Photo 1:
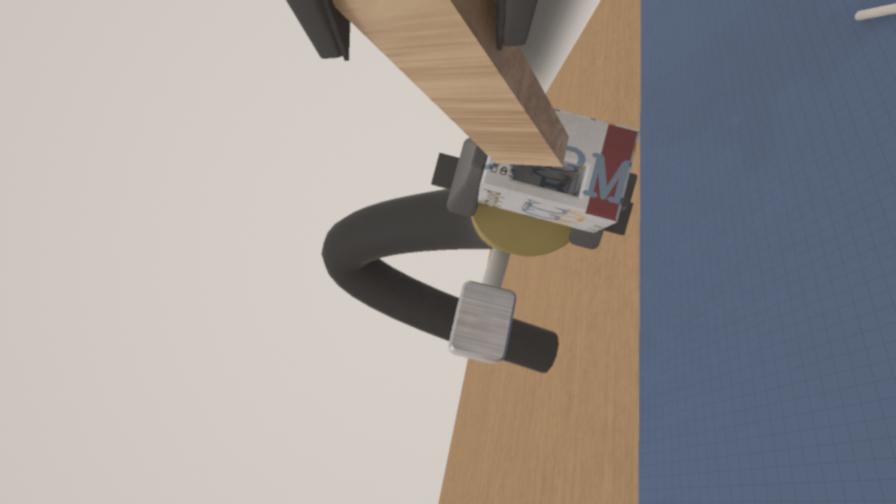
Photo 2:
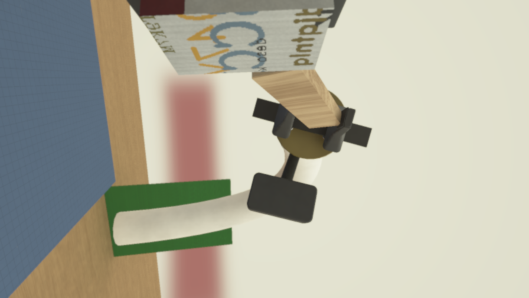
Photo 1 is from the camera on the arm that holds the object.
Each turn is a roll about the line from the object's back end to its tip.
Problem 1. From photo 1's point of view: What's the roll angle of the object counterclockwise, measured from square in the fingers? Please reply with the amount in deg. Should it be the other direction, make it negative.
-16
